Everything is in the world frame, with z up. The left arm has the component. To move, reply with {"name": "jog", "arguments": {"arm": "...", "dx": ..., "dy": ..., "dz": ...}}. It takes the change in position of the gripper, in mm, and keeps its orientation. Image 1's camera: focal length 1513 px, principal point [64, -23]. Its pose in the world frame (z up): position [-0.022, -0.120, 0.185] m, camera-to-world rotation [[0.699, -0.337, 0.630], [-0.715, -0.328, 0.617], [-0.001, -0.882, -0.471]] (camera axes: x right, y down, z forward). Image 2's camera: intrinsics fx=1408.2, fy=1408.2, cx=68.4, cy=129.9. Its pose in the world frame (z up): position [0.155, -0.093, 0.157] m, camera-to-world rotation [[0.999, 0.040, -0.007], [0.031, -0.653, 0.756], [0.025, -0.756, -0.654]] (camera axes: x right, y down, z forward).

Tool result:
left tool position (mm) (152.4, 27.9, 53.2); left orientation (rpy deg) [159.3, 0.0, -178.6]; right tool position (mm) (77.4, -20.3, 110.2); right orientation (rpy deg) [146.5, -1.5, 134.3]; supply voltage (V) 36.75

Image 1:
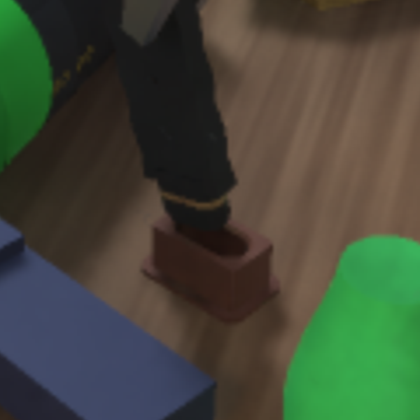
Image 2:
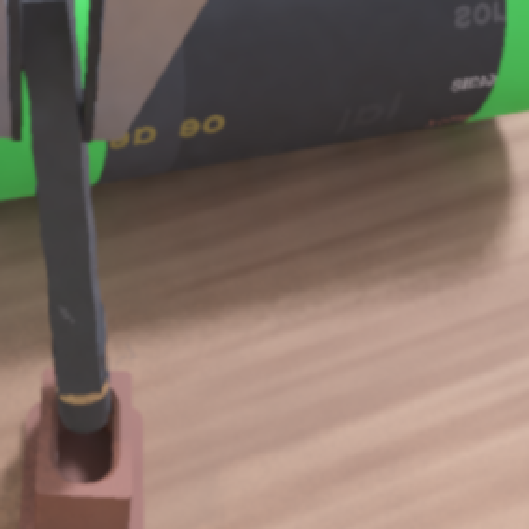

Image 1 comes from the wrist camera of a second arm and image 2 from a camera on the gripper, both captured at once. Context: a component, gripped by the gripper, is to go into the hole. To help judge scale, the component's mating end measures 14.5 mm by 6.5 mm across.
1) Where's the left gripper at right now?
(152.4, 27.9, 53.2)
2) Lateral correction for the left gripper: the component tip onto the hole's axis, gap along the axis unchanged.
{"name": "jog", "arguments": {"arm": "left", "dx": 0.2, "dy": -3.1, "dz": 0.0}}
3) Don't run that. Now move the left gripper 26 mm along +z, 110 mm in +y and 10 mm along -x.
{"name": "jog", "arguments": {"arm": "left", "dx": -10.0, "dy": 110.0, "dz": 26.0}}
